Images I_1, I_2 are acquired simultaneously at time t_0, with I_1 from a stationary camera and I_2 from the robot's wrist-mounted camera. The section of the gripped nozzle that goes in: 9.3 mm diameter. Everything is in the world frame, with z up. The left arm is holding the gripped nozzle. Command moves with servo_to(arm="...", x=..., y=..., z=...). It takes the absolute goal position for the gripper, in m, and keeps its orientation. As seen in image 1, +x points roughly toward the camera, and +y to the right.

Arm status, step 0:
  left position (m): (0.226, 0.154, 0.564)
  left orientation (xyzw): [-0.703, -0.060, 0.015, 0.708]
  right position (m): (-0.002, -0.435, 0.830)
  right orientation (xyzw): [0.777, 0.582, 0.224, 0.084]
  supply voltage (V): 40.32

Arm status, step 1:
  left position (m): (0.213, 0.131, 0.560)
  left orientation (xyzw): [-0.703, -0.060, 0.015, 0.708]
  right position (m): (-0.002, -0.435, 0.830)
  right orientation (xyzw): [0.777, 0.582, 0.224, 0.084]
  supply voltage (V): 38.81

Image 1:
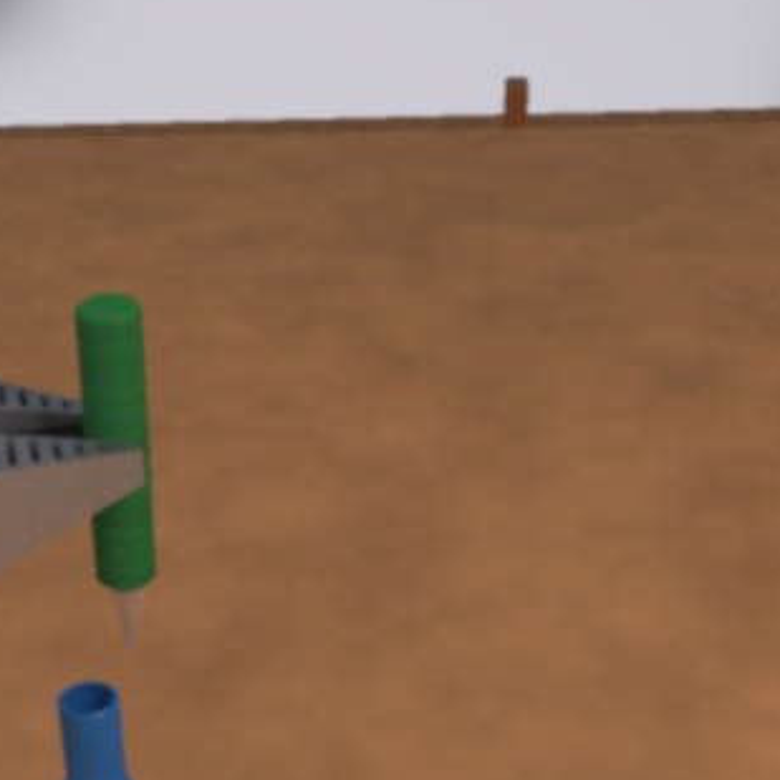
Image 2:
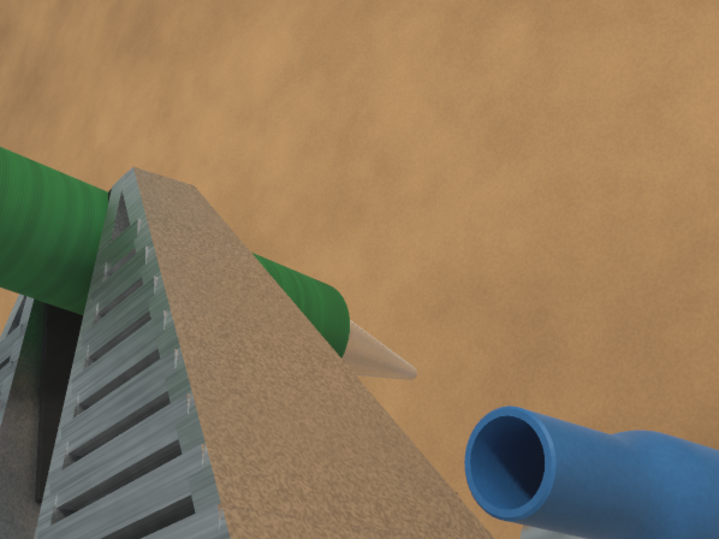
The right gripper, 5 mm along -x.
servo_to(arm="right", x=-0.007, y=-0.435, z=0.830)
